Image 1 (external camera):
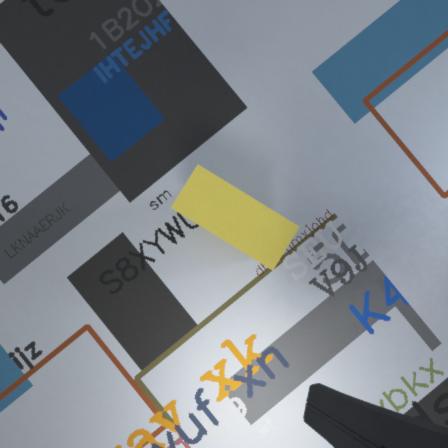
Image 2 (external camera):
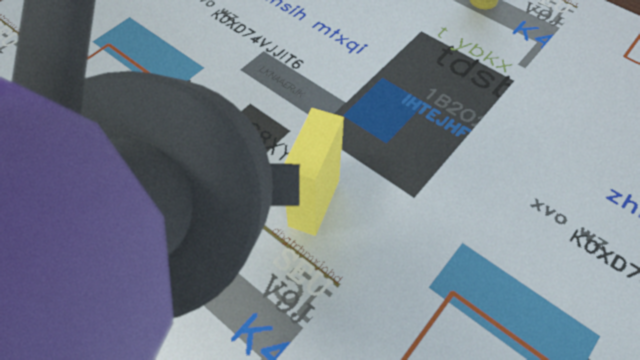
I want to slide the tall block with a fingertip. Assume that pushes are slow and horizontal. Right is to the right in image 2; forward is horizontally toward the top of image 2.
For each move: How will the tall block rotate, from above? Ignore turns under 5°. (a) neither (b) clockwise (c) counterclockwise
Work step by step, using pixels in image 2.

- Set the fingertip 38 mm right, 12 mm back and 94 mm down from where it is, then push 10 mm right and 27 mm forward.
Center of mass: [313, 175]
Path: [286, 260] to [302, 224]
The line of the push goes through the center of mass.
That leaves almost no lever to turn it.
Answer: a
